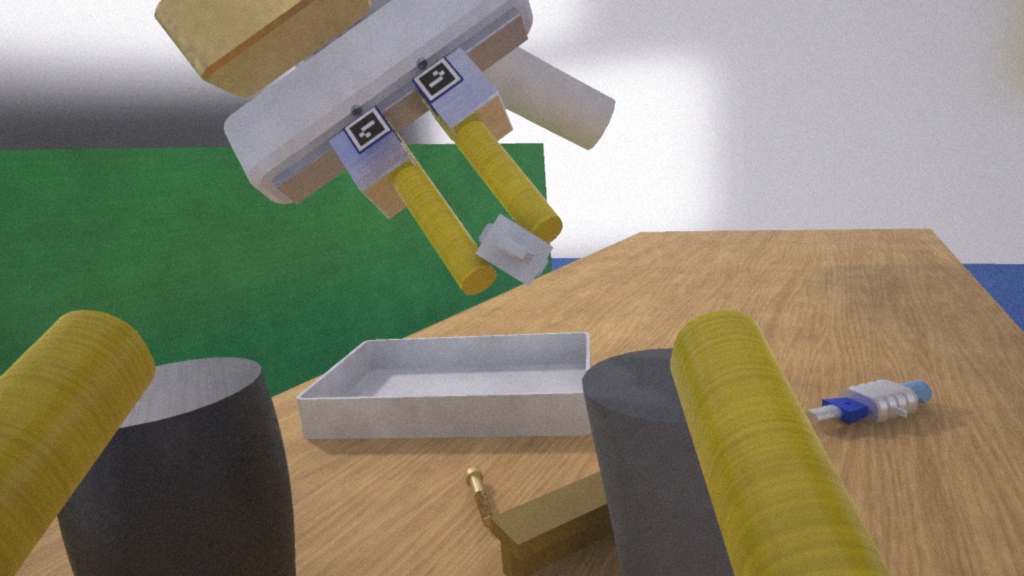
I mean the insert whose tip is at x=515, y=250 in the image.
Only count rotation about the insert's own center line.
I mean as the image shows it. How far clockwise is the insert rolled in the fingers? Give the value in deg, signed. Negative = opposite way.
-23
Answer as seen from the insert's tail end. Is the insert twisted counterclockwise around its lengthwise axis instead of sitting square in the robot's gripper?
no
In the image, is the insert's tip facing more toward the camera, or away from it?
toward
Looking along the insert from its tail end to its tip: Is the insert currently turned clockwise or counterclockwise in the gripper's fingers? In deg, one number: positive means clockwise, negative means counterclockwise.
23
